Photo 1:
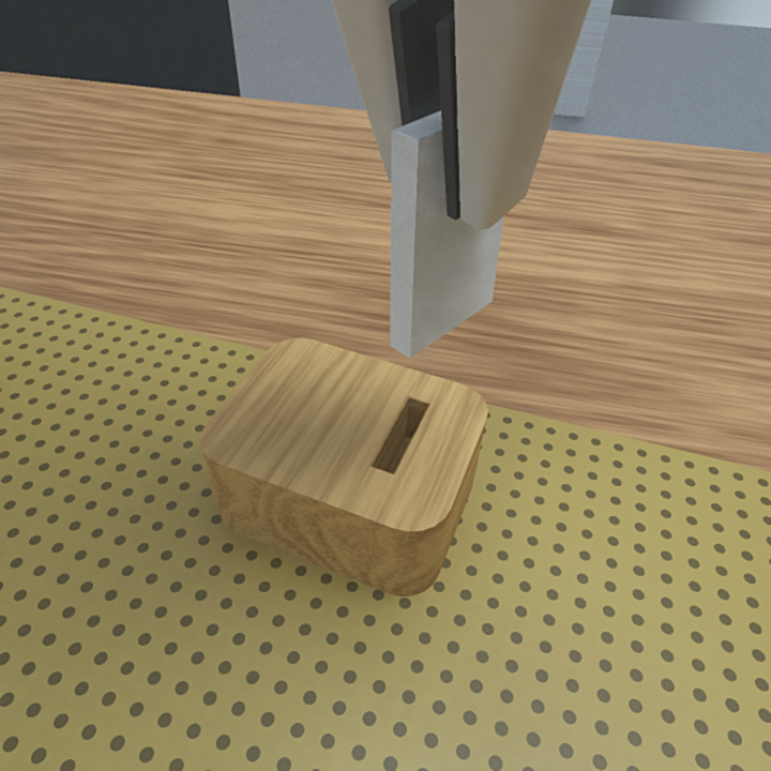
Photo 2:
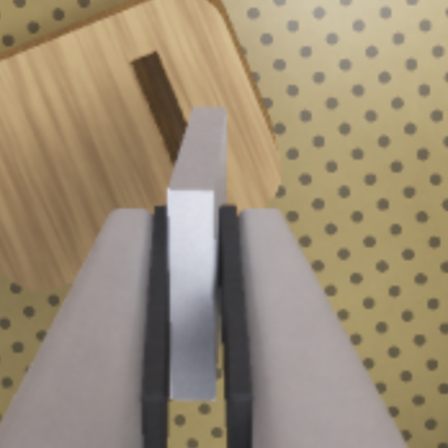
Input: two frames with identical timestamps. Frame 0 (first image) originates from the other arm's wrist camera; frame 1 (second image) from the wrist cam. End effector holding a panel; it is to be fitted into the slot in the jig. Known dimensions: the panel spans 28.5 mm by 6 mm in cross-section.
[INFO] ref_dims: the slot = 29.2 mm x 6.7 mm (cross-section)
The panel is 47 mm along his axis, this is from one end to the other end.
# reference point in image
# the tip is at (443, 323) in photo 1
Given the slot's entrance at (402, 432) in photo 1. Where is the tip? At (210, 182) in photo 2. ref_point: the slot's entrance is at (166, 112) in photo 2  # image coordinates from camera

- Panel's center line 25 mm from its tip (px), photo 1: (451, 223)
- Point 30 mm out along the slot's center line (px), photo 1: (407, 355)
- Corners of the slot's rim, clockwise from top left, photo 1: (409, 396), (429, 402), (394, 473), (371, 465)
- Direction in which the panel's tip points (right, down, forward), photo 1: [0.00, 0.73, 0.69]
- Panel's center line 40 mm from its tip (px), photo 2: (195, 275)
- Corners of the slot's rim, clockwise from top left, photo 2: (130, 62), (156, 51), (202, 162), (177, 172)
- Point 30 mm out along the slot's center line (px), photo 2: (157, 146)
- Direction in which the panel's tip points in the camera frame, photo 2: [0.08, -0.11, 0.99]
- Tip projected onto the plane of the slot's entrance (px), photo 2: (213, 119)
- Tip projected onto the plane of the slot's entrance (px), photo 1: (426, 457)
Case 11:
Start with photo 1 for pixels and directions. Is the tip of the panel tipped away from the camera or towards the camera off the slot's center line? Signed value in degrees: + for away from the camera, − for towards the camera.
-1
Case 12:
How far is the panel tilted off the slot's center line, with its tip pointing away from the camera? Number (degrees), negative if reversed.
-1
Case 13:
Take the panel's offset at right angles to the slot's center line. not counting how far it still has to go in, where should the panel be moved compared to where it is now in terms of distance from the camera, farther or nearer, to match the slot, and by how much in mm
farther, 8 mm
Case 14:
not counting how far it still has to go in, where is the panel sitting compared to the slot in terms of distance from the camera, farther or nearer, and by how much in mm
nearer, 8 mm
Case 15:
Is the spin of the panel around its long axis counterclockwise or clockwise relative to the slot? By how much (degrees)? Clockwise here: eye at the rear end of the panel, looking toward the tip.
Clockwise, 22°
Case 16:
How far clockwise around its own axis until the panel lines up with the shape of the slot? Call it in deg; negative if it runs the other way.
-22
